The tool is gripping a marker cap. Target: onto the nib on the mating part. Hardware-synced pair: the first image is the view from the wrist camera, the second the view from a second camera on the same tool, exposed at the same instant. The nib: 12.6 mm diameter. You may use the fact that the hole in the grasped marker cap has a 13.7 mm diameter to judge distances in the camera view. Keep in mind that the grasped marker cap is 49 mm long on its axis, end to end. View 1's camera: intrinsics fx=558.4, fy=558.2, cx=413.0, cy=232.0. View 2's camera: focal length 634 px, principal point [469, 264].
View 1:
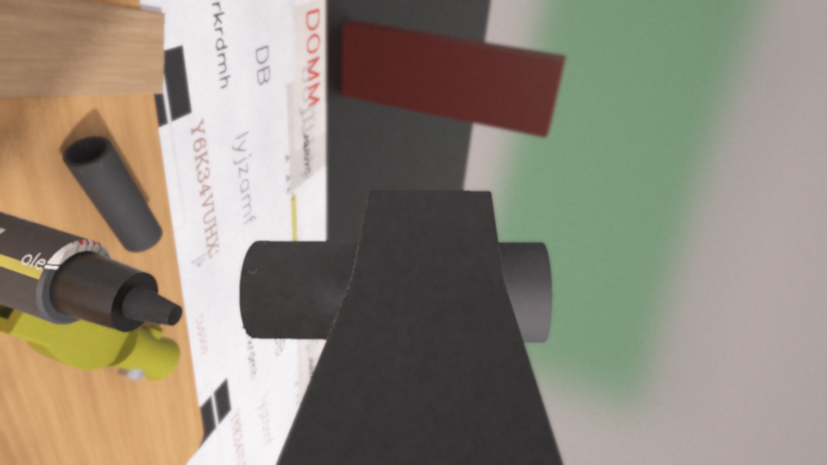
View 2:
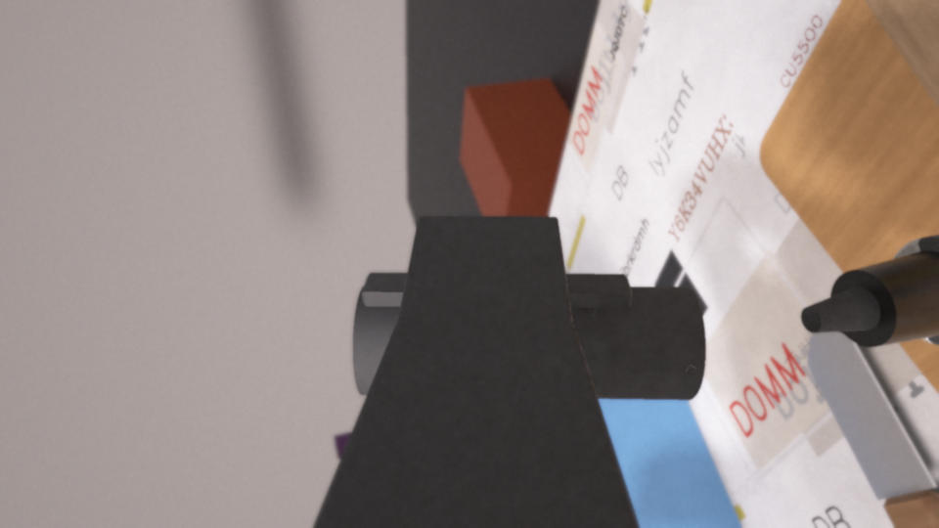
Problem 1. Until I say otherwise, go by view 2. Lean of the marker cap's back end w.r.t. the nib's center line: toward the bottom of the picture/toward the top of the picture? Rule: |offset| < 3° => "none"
Up

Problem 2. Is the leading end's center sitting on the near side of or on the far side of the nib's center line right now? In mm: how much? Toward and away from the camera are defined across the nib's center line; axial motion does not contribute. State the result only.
Far side, 8.8 mm

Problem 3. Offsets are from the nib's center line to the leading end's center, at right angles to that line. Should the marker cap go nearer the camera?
Yes

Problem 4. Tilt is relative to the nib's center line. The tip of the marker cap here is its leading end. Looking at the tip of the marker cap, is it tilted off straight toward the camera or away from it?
Toward

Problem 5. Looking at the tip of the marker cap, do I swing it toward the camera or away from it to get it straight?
Away
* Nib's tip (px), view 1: [175, 315]
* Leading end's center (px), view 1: [255, 289]
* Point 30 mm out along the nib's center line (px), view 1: [326, 367]
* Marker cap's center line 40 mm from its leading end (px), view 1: [490, 291]
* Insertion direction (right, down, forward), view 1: [-0.94, -0.25, 0.25]
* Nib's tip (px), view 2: [810, 319]
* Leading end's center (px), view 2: [688, 342]
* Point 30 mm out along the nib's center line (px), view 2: [617, 363]
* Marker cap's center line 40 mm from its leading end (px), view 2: [421, 340]
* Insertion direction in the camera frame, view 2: [0.96, -0.17, 0.23]
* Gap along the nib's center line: 14.2 mm
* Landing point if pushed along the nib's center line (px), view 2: [769, 324]
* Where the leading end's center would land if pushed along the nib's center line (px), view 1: [186, 267]

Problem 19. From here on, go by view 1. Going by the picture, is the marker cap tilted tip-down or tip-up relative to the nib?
tip-down

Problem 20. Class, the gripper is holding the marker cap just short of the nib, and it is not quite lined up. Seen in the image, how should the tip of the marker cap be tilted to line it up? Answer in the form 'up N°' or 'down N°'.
up 17°
